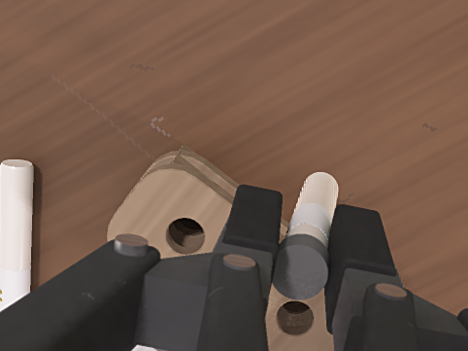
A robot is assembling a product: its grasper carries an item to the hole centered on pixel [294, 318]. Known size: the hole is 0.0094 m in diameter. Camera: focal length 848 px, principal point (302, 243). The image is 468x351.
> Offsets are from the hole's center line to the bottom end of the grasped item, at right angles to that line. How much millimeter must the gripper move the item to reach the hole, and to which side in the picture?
7 mm to the left
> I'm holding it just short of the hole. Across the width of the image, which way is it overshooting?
To the right.
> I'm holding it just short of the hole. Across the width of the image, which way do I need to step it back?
To the left.
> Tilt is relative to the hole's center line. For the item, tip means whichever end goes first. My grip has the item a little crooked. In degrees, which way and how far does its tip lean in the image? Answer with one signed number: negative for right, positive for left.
-4.9°
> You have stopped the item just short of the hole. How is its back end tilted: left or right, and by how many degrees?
Left, 4.9°
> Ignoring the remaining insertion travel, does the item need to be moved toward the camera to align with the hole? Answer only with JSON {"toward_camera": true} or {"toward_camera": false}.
{"toward_camera": false}
